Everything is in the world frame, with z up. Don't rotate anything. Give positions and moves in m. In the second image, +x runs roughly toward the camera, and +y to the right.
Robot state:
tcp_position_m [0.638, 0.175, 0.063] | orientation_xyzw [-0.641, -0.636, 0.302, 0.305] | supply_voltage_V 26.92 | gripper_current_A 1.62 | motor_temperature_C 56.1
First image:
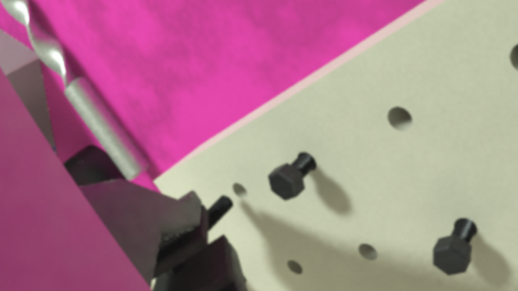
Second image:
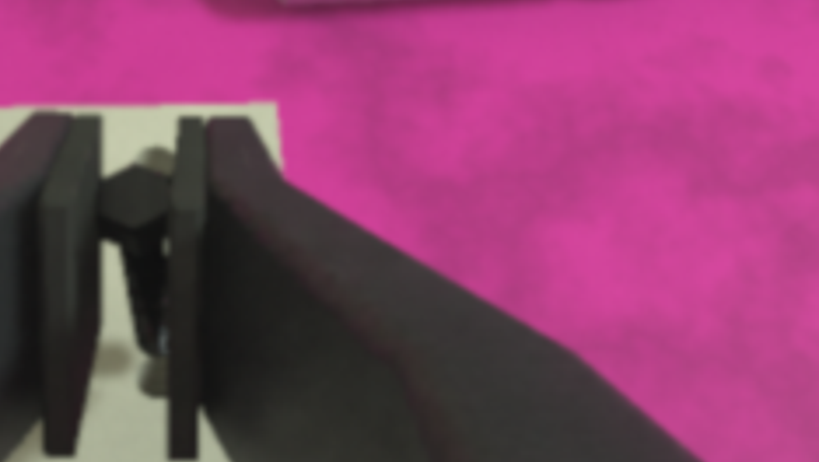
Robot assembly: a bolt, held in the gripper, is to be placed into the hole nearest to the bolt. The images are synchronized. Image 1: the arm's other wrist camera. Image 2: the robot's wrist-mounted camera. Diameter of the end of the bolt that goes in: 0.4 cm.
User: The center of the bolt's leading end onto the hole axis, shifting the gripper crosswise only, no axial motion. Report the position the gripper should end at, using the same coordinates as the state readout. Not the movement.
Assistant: [0.640, 0.175, 0.063]

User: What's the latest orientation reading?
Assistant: [-0.641, -0.636, 0.302, 0.305]

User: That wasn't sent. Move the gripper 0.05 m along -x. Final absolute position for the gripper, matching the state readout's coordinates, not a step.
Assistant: [0.588, 0.175, 0.063]
